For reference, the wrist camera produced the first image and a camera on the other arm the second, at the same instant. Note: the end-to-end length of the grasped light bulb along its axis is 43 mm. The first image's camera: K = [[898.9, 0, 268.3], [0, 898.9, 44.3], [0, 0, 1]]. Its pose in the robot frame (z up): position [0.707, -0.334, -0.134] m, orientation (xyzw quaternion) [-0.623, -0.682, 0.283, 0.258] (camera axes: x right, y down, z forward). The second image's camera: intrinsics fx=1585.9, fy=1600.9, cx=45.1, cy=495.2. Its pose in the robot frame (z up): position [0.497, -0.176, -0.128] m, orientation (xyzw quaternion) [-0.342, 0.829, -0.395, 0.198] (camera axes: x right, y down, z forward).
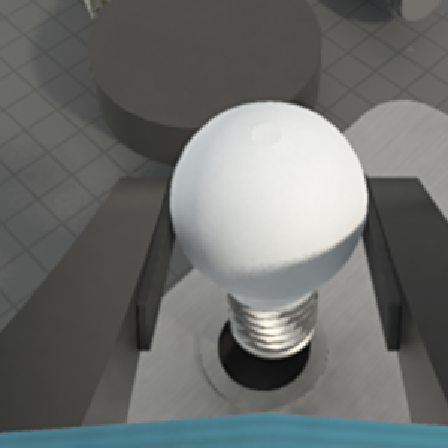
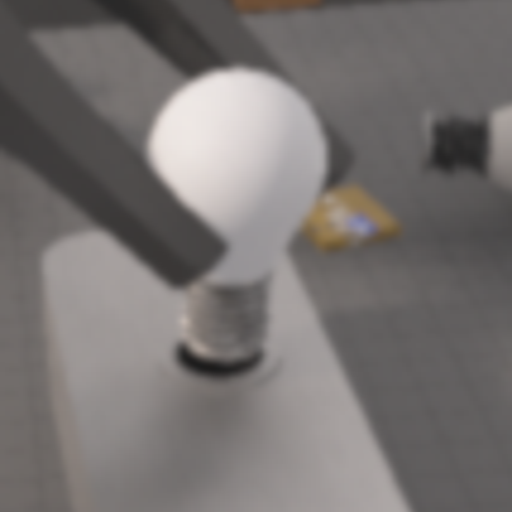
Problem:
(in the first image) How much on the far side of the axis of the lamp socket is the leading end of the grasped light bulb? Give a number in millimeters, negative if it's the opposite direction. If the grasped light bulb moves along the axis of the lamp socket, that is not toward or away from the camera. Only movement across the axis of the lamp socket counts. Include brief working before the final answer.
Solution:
The first image: leading end at [273, 318], lamp socket at [263, 345]
The second image: leading end at [224, 337], lamp socket at [219, 353]
Let g be the gap along the axis, d the offset away from the first image's camera, and s the offset to the right in the first image
s ≈ 1.5 mm
In the first image it looks 3.9 mm out along the axis: 0.45 g + 0.89 d - 0.01 s = 3.9
In the second image it looks 2.5 mm out along the axis: 0.84 g - 0.32 d - 0.44 s = 2.5
Solving: g = 4.6 mm, d = 2.1 mm
=> 2.1
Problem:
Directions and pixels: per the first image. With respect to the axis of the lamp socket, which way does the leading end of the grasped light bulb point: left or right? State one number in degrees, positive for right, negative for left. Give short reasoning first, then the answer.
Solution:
Leading end at [273, 318]
30 mm back along its center line: [268, 199]
If it were straight, that would be at [274, 206]
The difference has a component of 5.4 px left
At about 7.57 px/mm, that's 5.4 / 7.57 = 0.7 mm
Its tail end leans asin(0.7 / 30) = 1° that way, so its leading end points right
=> 1
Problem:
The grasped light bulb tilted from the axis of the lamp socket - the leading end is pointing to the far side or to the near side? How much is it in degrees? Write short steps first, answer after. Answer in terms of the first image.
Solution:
If it were straight, the grasped light bulb would be seen about 28° from end-on
It's seen about 30° from end-on
Its tail end leans 30 - 28 = 2° to the far side, so its leading end points to the near side
=> near side, 2 degrees
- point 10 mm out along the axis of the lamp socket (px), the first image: [263, 314]
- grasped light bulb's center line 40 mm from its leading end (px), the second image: [240, 98]
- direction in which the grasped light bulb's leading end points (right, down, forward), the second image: [0.01, 0.79, 0.62]
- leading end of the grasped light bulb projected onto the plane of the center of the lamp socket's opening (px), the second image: [224, 361]
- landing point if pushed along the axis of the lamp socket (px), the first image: [273, 332]
